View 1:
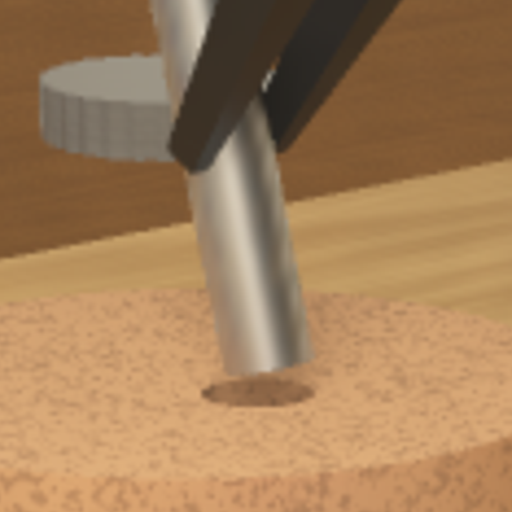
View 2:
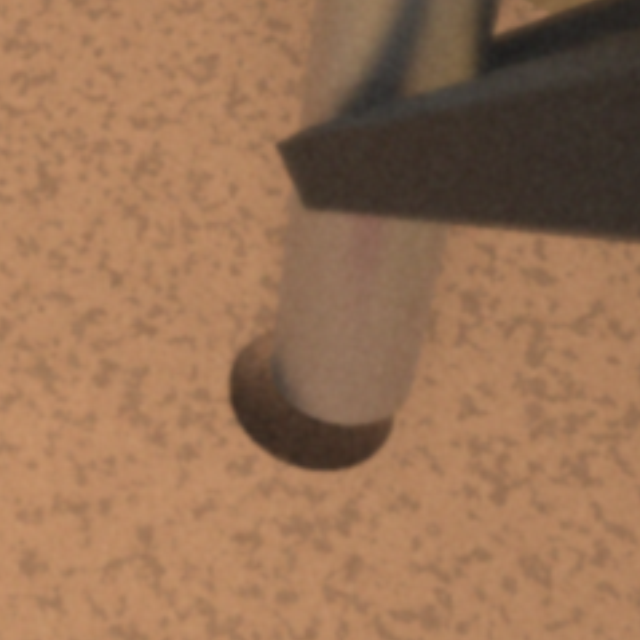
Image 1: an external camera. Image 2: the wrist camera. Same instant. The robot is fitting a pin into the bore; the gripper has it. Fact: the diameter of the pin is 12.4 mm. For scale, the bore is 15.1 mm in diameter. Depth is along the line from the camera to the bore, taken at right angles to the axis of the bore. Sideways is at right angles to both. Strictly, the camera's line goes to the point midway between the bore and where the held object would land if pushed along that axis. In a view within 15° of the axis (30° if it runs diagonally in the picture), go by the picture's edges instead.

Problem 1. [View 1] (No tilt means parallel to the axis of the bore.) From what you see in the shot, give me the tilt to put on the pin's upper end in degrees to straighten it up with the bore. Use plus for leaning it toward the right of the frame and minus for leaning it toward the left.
9.6°

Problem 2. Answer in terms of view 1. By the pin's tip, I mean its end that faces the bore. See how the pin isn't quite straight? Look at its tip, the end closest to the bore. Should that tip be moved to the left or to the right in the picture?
Left

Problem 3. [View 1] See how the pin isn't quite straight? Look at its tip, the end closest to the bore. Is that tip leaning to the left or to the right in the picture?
Right

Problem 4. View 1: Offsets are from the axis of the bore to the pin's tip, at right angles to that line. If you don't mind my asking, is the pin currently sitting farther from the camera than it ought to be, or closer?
farther

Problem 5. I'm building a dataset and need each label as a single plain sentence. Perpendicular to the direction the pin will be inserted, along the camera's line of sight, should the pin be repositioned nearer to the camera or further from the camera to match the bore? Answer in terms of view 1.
It should be repositioned nearer to the camera.

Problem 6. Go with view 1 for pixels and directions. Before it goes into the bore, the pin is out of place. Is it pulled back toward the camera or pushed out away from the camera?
Pushed out

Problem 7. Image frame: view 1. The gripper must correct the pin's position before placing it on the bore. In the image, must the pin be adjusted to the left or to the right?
To the left

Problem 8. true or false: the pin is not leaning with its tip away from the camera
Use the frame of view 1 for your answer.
true

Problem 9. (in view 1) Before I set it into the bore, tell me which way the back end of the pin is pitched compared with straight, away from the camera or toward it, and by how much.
Away from the camera by 8.5°
